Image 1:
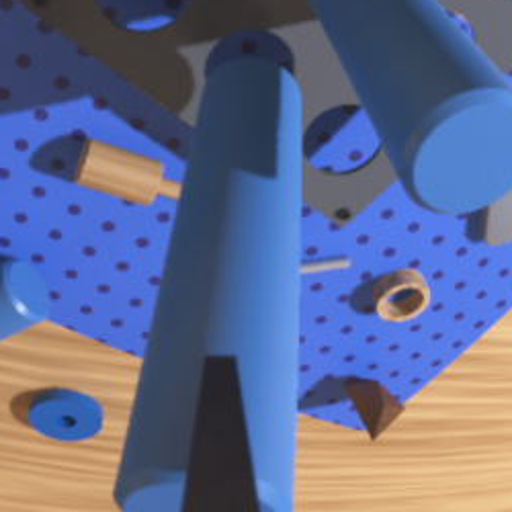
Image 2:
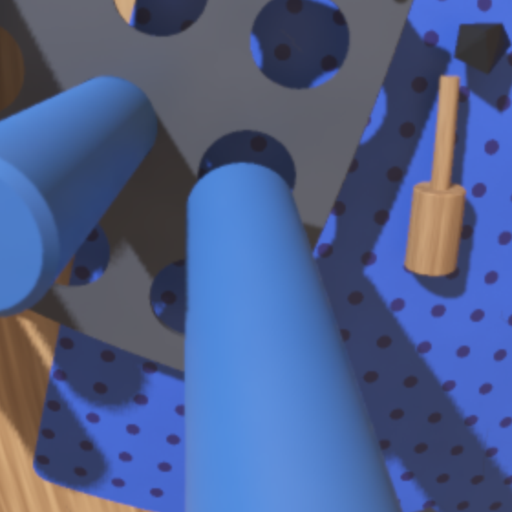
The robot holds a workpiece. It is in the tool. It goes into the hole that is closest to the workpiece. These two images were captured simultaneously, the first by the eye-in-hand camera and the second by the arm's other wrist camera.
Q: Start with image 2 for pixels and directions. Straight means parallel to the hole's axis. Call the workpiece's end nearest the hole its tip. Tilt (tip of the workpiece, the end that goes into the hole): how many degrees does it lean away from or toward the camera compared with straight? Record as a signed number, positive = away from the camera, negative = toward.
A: -9°

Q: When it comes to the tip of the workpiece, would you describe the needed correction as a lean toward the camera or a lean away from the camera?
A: Away

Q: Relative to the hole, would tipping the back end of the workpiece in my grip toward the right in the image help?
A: No

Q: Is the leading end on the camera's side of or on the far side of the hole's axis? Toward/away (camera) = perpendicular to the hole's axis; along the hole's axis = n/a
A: far side

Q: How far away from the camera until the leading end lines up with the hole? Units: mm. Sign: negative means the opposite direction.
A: -3
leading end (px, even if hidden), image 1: [251, 97]
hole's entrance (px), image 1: [250, 70]
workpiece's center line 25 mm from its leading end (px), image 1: [246, 147]
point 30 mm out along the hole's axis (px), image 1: [263, 120]
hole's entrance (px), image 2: [246, 177]
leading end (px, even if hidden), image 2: [240, 208]
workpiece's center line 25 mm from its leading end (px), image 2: [248, 256]
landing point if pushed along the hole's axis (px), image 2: [241, 187]
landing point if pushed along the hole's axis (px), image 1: [243, 64]
